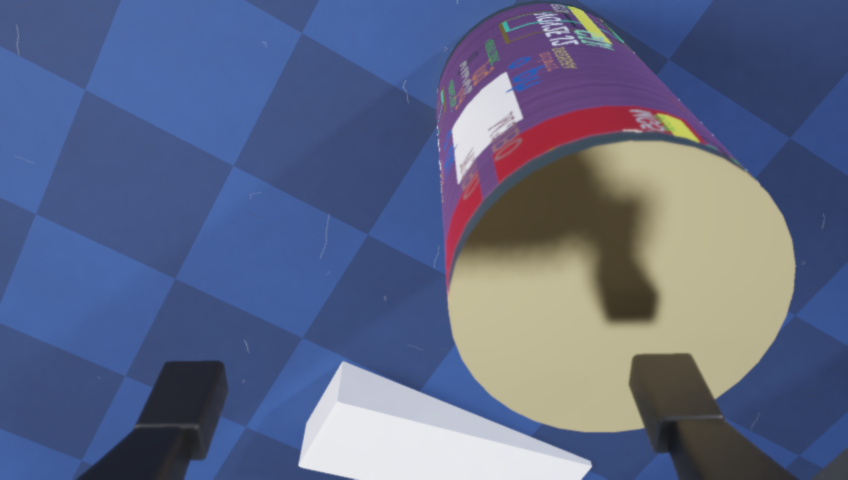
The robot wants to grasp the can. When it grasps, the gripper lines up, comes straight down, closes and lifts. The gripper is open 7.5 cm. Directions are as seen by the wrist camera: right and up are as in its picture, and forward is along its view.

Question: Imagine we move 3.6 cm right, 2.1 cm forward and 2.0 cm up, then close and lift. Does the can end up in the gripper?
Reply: Yes.

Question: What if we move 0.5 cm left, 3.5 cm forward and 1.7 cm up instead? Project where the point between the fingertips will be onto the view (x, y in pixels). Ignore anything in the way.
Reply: (407, 272)

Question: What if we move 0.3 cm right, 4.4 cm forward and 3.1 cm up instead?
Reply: (439, 213)

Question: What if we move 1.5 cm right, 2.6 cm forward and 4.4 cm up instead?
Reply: (496, 153)

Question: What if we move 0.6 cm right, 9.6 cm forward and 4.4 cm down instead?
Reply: (446, 460)

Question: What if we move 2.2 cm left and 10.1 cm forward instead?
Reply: (356, 318)

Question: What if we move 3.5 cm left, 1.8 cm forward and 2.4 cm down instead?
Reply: (262, 473)

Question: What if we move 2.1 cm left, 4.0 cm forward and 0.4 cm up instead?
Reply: (339, 328)
